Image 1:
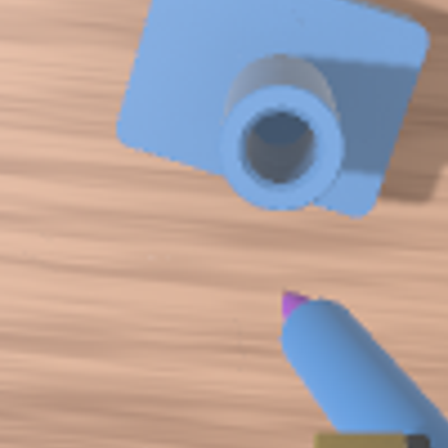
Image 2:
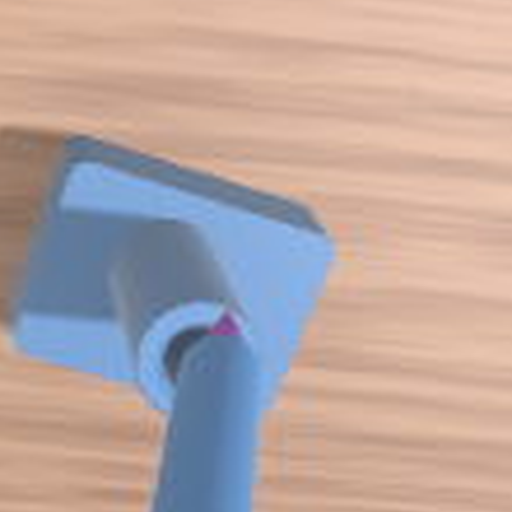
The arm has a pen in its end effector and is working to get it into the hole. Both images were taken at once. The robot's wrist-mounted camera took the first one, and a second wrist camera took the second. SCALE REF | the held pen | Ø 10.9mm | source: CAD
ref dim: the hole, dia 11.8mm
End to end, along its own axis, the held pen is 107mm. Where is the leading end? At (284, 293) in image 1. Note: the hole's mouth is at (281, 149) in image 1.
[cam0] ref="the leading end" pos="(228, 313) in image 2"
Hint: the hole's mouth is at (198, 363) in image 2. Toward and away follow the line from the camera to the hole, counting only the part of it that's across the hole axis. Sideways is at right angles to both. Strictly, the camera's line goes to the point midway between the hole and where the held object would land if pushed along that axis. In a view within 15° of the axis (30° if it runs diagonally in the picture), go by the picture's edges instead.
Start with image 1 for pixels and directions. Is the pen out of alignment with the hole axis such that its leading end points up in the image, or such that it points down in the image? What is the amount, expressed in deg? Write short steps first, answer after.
Leading end at (284, 293)
50 mm back along its center line: (361, 389)
If it were straight, that would be at (288, 389)
The difference has a component of 1.9 px down in the image
At about 7.71 px/mm, that's 1.9 / 7.71 = 0.2 mm
Its tail end leans asin(0.2 / 50) = 0° that way
Answer: 0°
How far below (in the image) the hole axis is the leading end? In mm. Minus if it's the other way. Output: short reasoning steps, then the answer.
Leading end at (284, 293), hole at (281, 149)
Gap along the axis ≈ 27.3 mm
Pushed straight in, it lands at (283, 254)
Its miss has a component of 105.4 px down in the image
Scale that way ≈ 5.95 px/mm
Offset = 105.4 / 5.95 = 17.7 mm
Answer: +17.7
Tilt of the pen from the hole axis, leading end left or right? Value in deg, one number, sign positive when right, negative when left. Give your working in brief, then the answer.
Leading end at (284, 293)
50 mm back along its center line: (361, 389)
If it were straight, that would be at (288, 389)
The difference has a component of 73.8 px right
At about 8.07 px/mm, that's 73.8 / 8.07 = 9.1 mm
Its tail end leans asin(9.1 / 50) = 10° that way, so its leading end points left
Answer: -10
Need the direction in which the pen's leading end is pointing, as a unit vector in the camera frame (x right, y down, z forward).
[-0.18, -0.30, 0.94]
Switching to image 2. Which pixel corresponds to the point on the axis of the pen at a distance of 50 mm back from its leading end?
(210, 445)
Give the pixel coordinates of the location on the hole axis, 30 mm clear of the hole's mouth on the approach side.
(224, 434)
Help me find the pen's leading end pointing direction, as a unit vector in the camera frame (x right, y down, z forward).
[0.18, -0.41, 0.89]
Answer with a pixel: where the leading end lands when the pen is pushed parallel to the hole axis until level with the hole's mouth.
(203, 258)
